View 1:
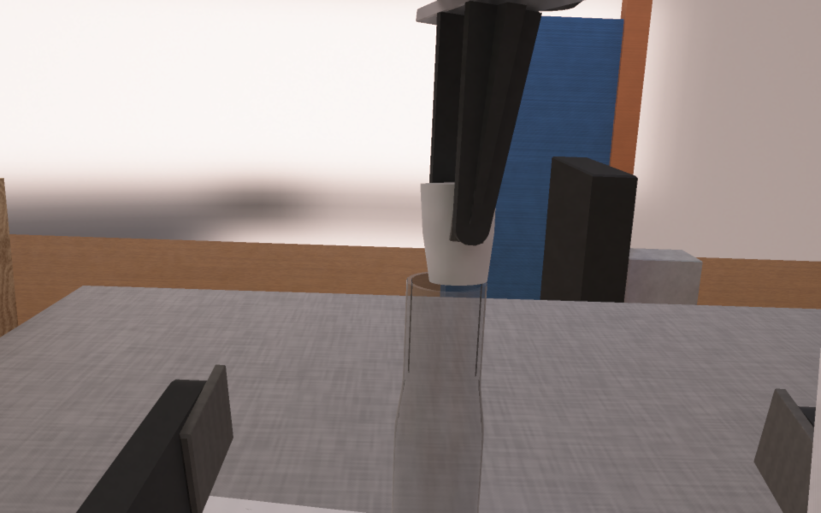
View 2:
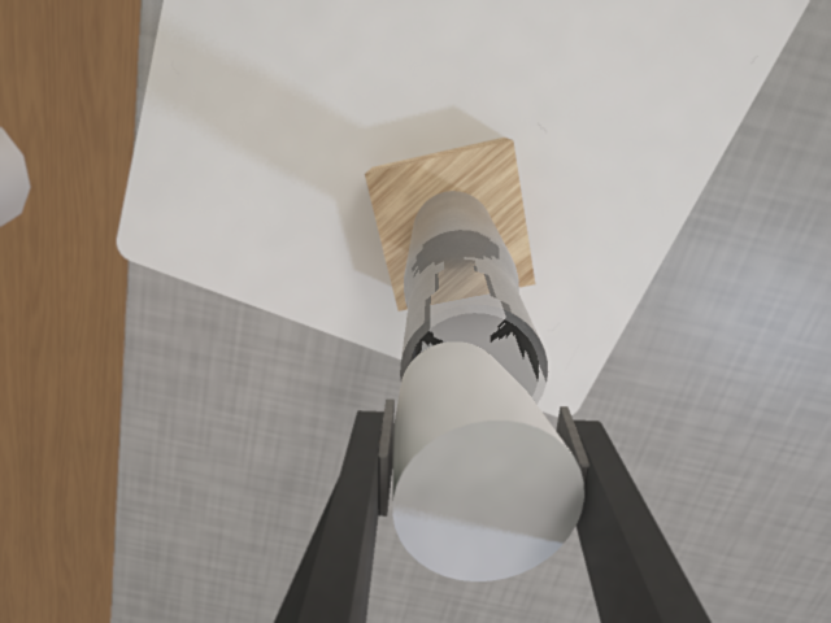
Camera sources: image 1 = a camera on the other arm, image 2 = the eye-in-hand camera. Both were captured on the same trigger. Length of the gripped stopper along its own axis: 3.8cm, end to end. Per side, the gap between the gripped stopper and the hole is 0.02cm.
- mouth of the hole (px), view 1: x=446, y=281
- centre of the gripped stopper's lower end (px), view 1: x=458, y=280
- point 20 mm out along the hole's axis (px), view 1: x=449, y=232
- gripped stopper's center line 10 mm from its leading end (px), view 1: x=458, y=255
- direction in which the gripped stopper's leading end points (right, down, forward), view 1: [0.01, 0.99, 0.12]
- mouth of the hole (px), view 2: x=473, y=373
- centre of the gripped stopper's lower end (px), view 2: x=452, y=389
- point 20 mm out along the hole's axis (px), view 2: x=480, y=422
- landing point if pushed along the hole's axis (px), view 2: x=452, y=386
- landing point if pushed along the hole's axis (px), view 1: x=457, y=284
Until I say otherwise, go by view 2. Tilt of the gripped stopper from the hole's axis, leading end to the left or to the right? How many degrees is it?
left, 7 deg
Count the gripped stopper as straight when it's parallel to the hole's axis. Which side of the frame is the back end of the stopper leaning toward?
Right
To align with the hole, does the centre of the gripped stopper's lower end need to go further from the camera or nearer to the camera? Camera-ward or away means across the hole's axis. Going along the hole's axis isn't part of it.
nearer
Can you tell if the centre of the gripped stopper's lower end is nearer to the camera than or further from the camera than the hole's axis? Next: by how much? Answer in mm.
further, 3 mm
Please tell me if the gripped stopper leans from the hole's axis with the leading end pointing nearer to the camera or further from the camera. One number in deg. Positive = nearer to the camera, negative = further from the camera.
0
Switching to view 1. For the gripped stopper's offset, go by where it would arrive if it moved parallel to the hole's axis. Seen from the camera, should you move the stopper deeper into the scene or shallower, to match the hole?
Deeper
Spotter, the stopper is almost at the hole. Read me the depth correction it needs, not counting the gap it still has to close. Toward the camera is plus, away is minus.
-3 mm
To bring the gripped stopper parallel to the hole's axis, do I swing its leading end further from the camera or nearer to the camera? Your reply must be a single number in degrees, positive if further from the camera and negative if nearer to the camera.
6
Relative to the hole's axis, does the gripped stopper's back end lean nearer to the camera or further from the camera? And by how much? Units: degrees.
further, 6 deg
